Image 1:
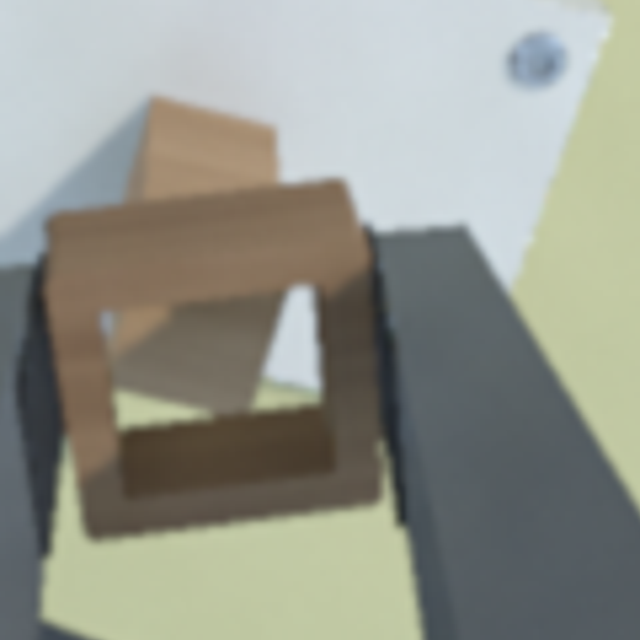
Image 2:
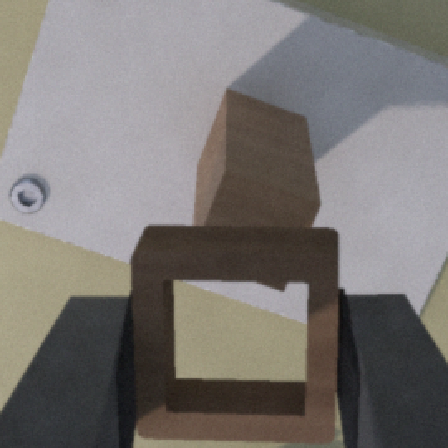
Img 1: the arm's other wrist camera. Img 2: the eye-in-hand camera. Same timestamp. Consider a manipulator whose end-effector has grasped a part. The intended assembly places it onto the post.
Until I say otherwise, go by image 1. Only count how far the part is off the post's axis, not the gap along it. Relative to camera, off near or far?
Near
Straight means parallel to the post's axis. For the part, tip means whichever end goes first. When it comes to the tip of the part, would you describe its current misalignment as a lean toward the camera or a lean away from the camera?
Toward
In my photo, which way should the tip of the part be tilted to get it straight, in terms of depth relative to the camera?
Away from the camera
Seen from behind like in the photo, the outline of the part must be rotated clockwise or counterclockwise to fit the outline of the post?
clockwise
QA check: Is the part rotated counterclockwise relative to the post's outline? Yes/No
Yes
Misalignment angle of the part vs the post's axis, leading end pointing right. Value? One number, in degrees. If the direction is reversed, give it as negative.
-5
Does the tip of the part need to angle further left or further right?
Further right
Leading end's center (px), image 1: [210, 326]
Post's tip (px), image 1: [195, 339]
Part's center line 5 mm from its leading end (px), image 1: [215, 360]
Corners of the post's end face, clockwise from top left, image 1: [140, 253], [290, 290], [248, 422], [103, 387]
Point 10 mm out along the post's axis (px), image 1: [195, 397]
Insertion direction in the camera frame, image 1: [-0.01, -0.44, 0.90]
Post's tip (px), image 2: [255, 232]
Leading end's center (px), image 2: [241, 317]
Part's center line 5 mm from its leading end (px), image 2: [238, 333]
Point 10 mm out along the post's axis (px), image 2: [256, 263]
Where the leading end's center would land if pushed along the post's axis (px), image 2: [240, 280]
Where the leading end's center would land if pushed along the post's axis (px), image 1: [209, 265]
